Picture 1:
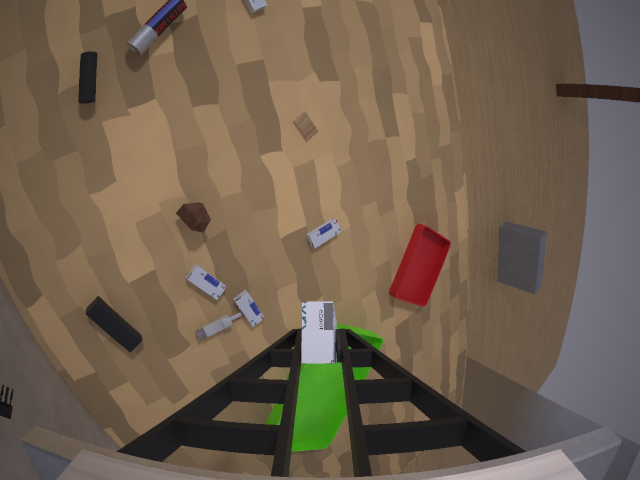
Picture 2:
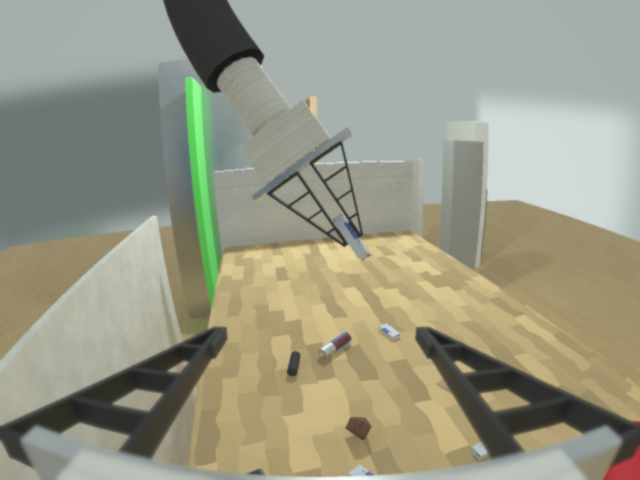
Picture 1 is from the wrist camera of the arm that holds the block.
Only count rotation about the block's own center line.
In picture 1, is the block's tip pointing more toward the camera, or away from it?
away
